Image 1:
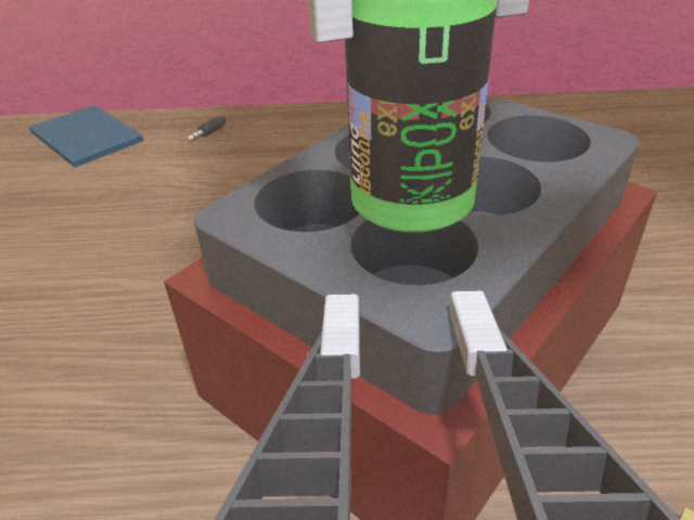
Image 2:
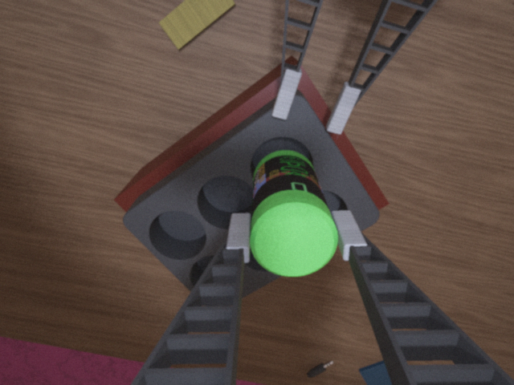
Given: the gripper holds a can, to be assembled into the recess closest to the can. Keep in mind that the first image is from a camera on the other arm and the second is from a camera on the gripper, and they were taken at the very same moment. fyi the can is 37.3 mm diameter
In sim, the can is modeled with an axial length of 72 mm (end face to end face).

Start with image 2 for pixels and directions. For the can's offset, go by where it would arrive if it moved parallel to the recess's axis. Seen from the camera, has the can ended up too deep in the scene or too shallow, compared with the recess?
Too deep
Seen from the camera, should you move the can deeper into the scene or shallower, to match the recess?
Shallower
